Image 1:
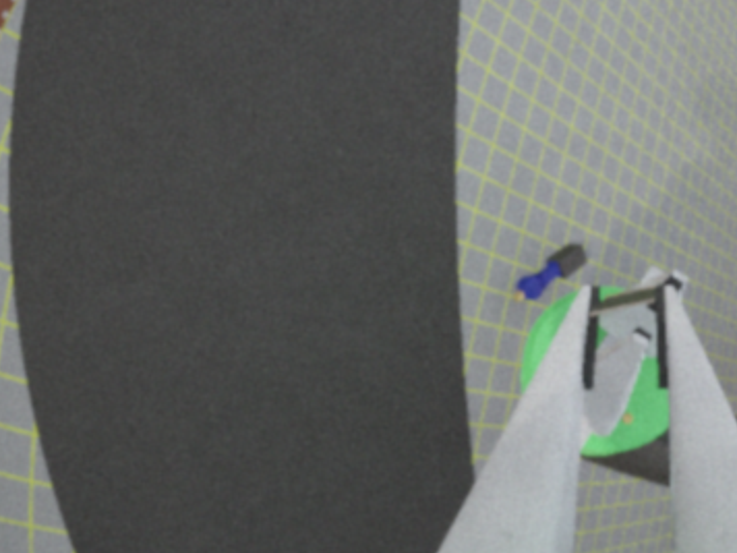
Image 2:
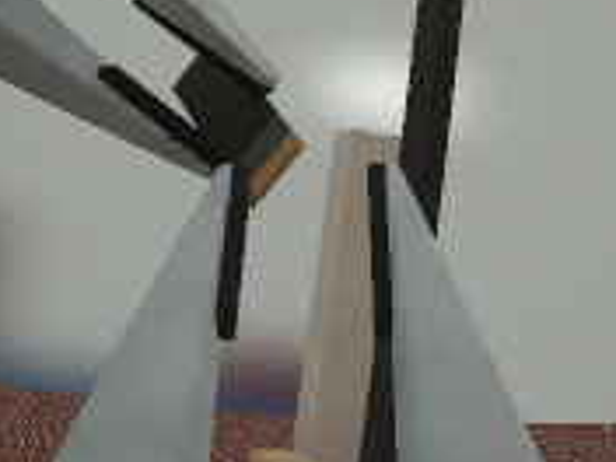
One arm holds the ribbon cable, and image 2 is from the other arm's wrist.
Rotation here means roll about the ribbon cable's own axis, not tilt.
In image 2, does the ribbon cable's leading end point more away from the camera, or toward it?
Toward

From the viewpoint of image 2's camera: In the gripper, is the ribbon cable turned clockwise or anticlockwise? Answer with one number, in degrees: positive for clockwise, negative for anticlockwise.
12.4

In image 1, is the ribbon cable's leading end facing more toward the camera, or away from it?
Away

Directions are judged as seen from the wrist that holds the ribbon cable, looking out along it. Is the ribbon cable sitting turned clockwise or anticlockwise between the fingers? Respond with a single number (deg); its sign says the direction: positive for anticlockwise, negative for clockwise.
12.4

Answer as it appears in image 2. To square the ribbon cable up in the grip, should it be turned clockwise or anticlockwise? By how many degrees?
Anticlockwise, 12.4°
